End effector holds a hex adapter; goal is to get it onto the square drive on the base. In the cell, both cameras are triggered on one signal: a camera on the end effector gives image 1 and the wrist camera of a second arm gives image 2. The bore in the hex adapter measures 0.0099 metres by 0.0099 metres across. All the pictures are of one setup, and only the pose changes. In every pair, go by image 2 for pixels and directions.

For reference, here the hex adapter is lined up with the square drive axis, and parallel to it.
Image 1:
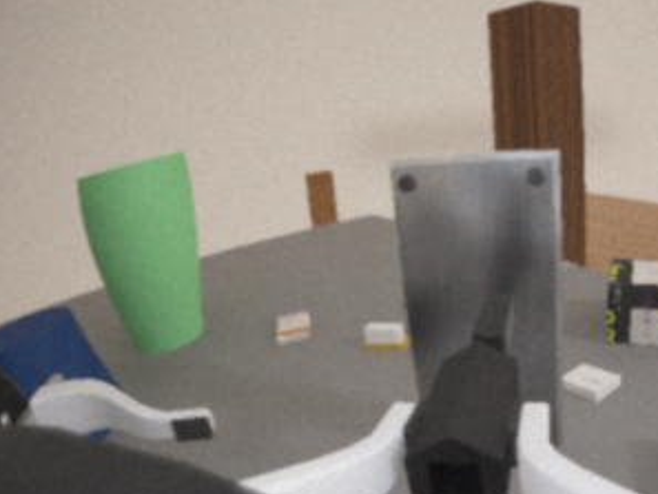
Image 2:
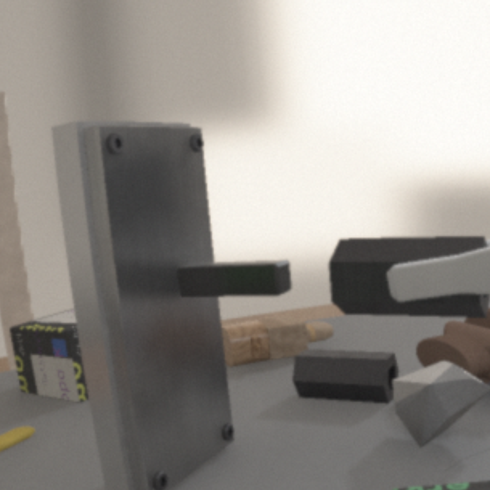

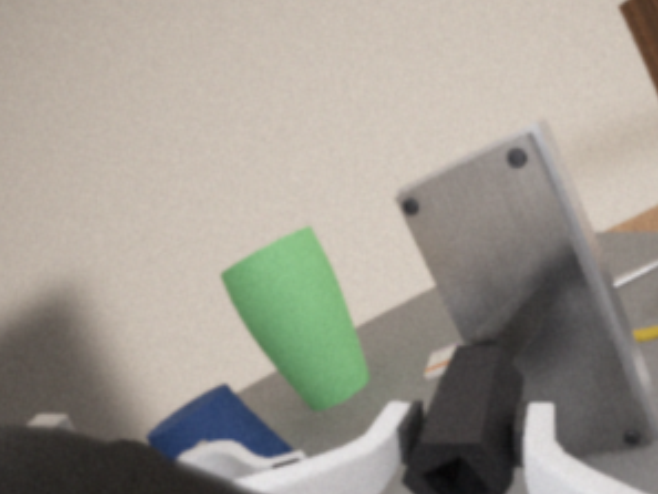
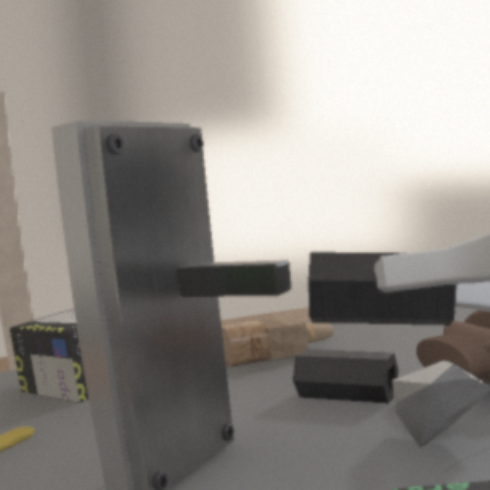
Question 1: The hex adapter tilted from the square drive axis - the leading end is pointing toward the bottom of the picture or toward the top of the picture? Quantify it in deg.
1 degree up
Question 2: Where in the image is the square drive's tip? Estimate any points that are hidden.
(285, 277)
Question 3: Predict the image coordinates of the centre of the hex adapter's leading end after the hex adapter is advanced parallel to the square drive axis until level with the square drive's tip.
(286, 288)

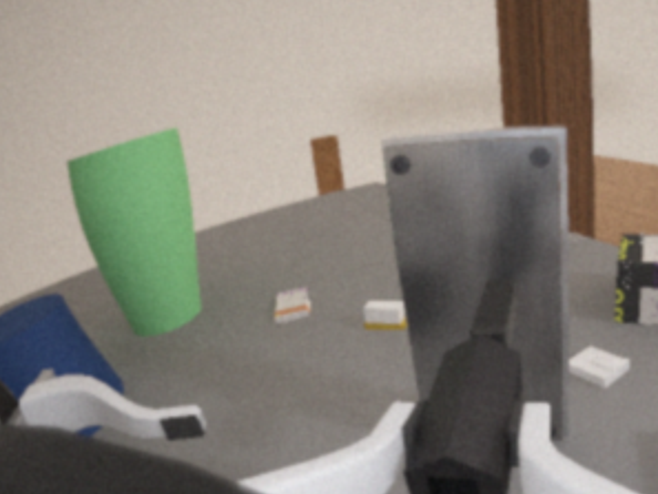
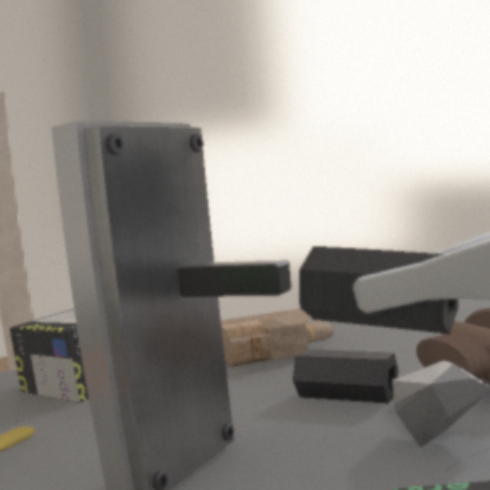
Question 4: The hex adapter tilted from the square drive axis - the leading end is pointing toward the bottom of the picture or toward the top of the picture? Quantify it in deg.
4 degrees up
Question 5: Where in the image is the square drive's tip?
(285, 277)
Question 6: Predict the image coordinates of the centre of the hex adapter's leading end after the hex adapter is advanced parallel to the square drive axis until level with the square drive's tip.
(285, 283)

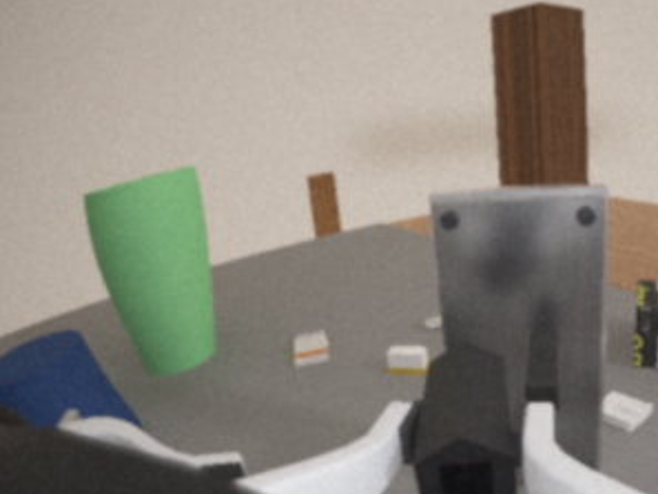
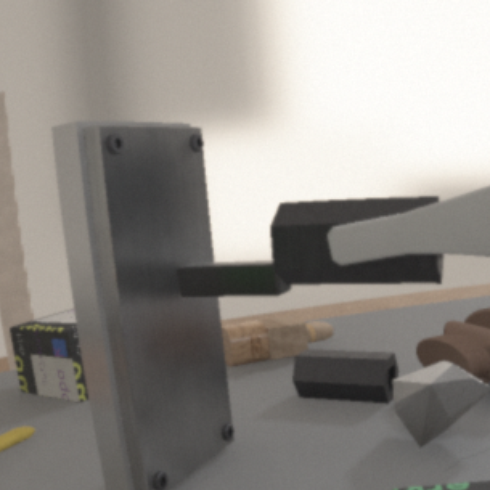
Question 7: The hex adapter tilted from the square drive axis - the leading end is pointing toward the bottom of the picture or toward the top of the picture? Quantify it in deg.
0 degrees
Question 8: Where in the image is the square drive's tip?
(285, 277)
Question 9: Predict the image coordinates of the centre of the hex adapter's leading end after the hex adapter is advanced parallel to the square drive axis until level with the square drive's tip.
(251, 245)

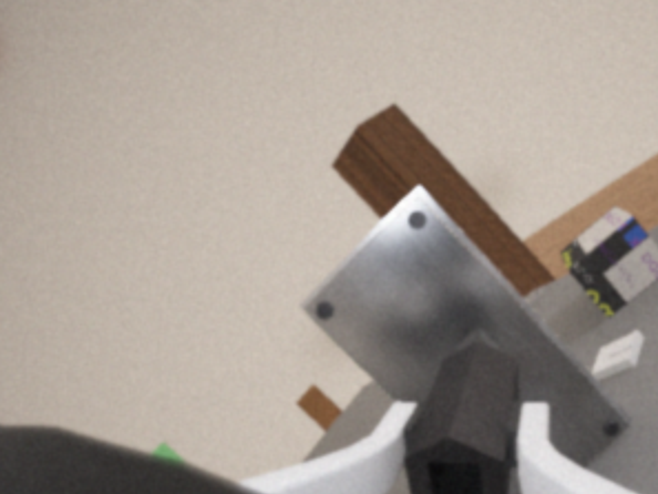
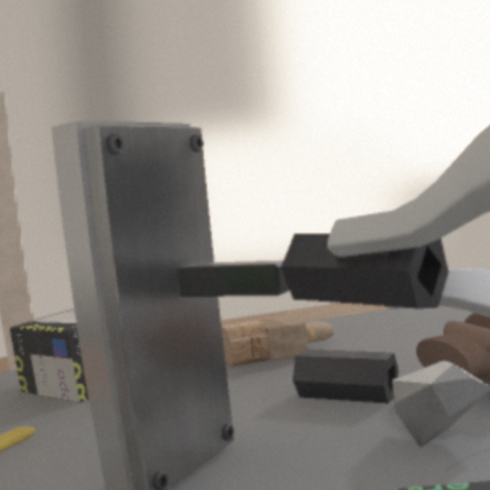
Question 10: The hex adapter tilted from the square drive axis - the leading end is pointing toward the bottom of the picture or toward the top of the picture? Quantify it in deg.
2 degrees up
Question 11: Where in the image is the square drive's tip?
(285, 277)
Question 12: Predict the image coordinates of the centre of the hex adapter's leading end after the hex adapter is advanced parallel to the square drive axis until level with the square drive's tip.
(285, 267)

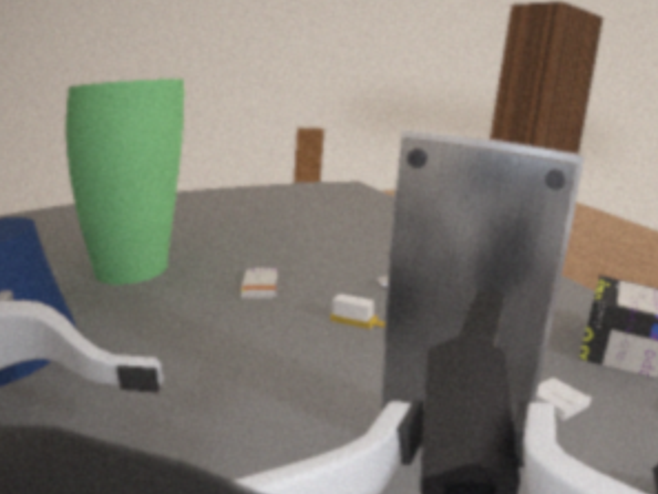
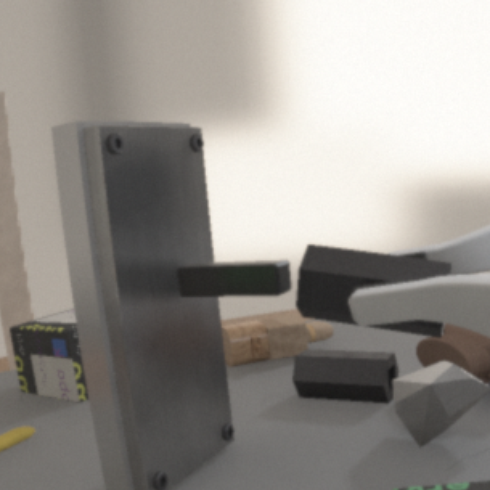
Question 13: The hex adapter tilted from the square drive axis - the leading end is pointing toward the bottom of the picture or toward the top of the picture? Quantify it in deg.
8 degrees up
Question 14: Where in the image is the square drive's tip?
(285, 277)
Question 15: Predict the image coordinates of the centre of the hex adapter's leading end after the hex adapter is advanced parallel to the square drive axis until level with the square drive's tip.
(283, 281)
